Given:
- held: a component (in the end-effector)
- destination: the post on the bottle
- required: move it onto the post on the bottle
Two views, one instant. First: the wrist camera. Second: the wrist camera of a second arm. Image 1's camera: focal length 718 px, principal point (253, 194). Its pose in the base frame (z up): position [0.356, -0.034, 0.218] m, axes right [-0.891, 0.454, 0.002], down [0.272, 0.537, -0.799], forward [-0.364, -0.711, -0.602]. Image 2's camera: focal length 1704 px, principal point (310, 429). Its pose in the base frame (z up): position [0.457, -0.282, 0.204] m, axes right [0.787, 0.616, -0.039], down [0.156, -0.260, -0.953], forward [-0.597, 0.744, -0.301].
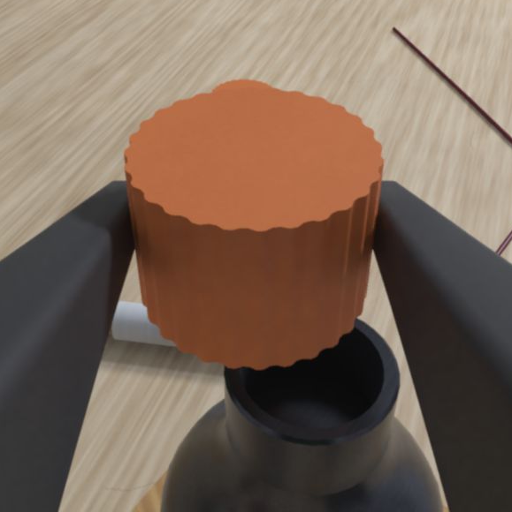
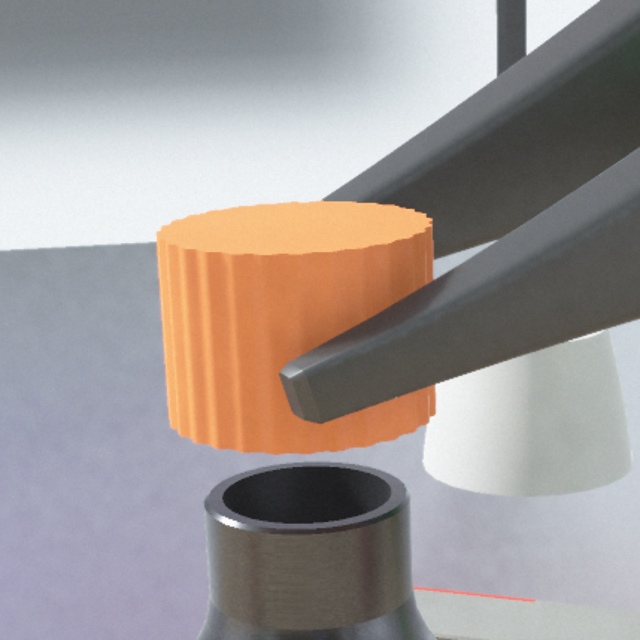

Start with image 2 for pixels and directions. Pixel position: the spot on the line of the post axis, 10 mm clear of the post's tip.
(304, 428)
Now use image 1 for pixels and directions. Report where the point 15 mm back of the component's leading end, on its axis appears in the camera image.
(253, 208)
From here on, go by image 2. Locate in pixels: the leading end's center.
(302, 411)
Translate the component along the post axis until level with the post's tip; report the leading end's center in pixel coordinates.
(307, 520)
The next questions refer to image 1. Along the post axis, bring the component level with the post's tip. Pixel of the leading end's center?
(253, 345)
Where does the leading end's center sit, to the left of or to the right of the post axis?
left
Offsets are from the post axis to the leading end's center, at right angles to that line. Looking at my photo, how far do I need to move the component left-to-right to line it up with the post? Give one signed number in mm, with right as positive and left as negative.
+10.2 mm
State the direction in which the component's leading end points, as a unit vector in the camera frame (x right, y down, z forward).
[0.00, 0.80, 0.60]
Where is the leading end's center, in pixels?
(253, 280)
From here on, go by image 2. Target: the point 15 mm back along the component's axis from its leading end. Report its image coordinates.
(298, 305)
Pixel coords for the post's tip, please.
(307, 493)
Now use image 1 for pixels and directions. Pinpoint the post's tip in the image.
(311, 366)
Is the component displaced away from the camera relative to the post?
Yes
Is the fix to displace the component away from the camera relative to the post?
No
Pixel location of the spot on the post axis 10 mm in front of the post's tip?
(314, 326)
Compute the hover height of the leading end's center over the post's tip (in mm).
15.8
